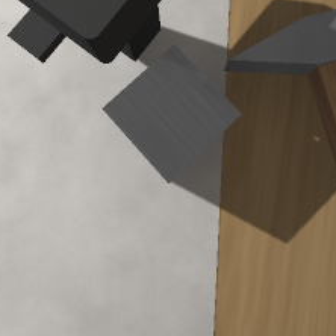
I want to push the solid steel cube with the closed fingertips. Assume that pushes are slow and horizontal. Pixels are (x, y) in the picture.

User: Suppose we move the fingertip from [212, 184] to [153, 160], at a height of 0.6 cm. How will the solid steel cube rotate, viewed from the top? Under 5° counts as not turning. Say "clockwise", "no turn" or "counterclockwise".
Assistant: clockwise

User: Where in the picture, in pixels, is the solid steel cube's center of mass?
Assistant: [172, 117]

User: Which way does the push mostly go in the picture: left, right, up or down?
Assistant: left
